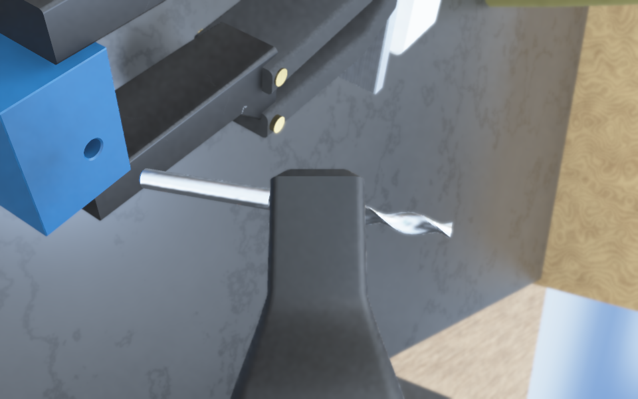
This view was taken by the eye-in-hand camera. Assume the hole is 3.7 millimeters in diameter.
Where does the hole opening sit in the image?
[93, 149]
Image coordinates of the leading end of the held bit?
[143, 178]
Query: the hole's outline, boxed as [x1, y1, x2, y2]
[85, 139, 102, 159]
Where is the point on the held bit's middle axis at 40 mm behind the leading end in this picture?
[388, 219]
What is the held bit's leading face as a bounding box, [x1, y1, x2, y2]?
[138, 167, 148, 188]
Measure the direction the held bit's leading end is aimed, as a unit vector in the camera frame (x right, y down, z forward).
[-0.96, -0.16, 0.21]
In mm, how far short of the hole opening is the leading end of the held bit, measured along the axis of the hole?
12.3 mm
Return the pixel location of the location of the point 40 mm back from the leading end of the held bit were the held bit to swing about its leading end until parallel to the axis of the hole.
[355, 303]
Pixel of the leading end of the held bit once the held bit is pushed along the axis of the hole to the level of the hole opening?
[88, 145]
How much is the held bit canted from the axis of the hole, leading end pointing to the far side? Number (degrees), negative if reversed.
-3
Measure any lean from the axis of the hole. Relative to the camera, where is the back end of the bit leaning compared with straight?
Away from the camera
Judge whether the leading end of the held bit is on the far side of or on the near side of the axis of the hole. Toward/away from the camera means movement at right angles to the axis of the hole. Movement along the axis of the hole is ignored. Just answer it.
Near side
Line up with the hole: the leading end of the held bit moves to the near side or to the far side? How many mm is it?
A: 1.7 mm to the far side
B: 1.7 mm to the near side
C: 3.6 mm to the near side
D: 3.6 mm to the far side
A
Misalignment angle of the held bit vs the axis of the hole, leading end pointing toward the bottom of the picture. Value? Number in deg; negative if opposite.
19
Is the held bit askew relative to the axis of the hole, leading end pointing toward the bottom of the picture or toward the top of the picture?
Down
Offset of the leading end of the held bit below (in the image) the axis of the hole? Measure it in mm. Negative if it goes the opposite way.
-0.1
